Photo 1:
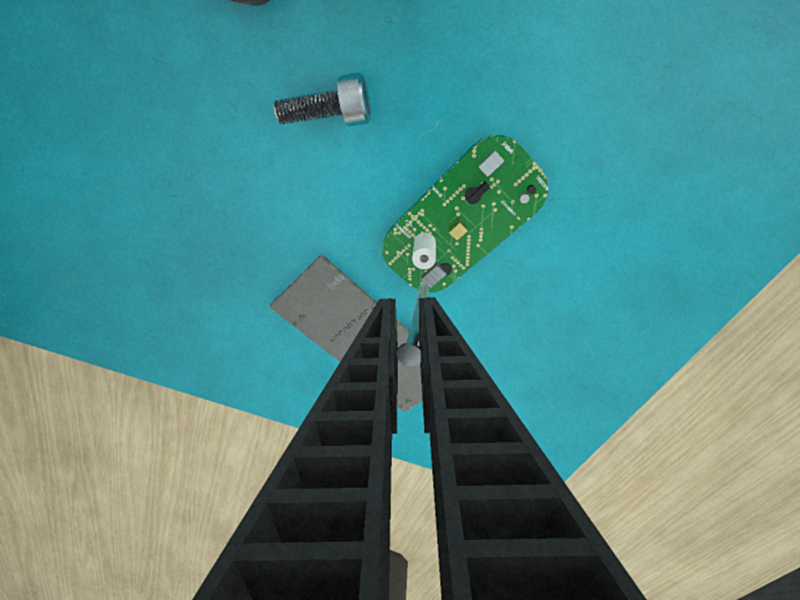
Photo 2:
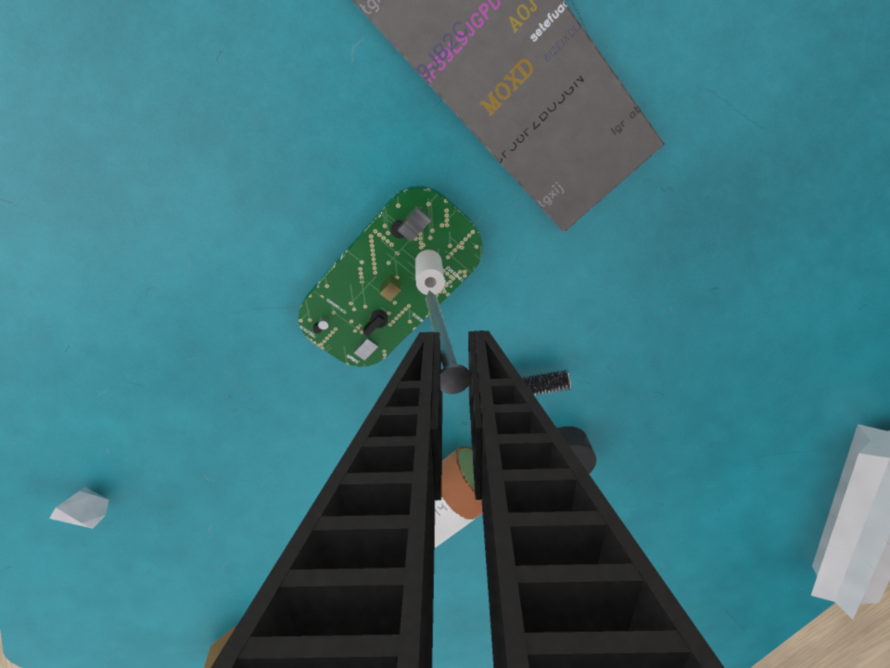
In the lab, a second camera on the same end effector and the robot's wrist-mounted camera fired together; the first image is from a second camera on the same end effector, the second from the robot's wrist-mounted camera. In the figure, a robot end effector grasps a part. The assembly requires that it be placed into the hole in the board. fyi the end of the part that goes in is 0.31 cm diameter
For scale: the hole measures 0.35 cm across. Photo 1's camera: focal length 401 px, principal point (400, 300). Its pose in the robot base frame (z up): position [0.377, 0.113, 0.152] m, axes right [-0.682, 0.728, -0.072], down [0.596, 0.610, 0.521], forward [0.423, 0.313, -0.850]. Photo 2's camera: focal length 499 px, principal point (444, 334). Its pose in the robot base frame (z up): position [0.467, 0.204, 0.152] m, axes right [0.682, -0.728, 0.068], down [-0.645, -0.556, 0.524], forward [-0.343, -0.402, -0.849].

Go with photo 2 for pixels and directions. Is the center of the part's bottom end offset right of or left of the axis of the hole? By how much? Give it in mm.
Left, 1 mm

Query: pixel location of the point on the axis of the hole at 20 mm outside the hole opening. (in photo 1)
(422, 285)

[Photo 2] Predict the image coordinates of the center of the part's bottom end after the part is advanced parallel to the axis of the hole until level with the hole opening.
(427, 273)

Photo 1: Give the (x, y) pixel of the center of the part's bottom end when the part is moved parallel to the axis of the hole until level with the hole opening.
(426, 266)

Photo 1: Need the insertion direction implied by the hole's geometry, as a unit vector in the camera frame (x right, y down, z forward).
[0.07, -0.52, 0.85]

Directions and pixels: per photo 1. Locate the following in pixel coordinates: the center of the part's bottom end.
(425, 281)

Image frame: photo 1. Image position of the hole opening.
(424, 258)

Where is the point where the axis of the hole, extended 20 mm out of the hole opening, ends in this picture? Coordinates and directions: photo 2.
(433, 316)

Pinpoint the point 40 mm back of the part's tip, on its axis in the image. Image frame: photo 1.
(409, 354)

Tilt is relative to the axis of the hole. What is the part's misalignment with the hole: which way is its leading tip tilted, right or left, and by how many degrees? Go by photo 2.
Left, 5 degrees

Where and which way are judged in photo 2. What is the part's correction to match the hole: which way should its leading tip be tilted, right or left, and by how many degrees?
Right, 5 degrees

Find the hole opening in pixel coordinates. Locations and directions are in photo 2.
(430, 282)

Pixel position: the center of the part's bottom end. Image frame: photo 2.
(429, 290)

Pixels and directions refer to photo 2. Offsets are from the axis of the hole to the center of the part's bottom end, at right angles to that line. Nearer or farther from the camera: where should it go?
farther

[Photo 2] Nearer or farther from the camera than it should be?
nearer
